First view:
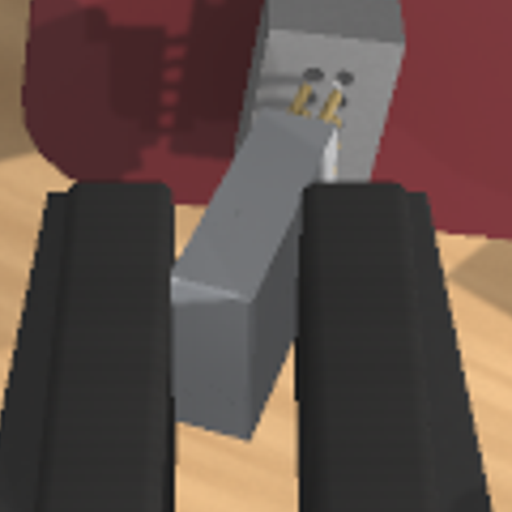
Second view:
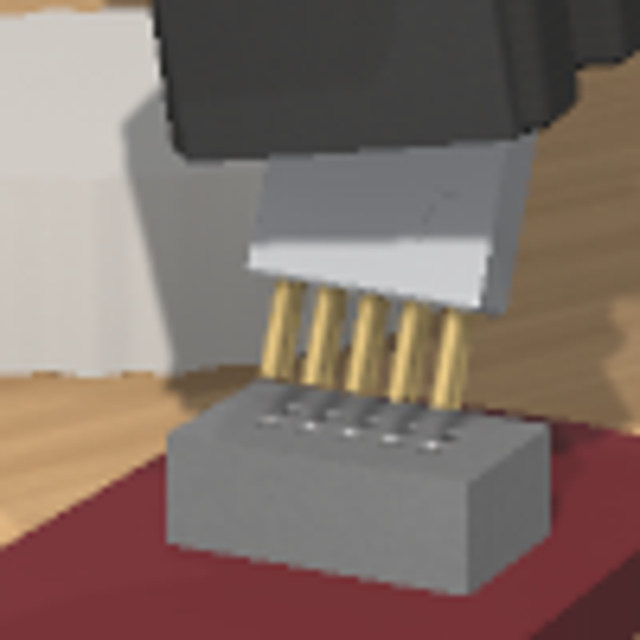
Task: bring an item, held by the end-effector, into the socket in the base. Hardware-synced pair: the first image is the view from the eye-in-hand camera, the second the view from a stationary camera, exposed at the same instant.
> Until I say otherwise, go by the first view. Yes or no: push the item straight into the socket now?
No. Swing the item's back end 19 degrees right and 6 degrees farther from the camera, pivoting on its leading end. Turn it 8 degrees clockwise, as seen from its back end. Then guide it straight in.

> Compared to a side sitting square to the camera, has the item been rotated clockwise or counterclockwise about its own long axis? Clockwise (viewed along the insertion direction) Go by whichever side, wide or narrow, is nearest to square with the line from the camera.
counterclockwise
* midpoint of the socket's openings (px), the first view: [317, 123]
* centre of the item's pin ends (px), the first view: [318, 141]
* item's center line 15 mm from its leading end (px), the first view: [261, 258]
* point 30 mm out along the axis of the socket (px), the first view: [335, 419]
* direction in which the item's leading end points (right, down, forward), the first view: [0.32, -0.46, 0.83]
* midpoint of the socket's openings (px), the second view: [359, 429]
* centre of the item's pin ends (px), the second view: [359, 392]
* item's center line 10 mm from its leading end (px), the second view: [390, 217]
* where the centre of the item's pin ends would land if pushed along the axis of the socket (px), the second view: [359, 429]
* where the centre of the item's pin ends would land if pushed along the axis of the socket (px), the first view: [317, 123]

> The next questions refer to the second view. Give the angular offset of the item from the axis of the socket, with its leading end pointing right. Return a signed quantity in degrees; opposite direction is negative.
-10

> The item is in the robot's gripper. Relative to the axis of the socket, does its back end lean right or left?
right
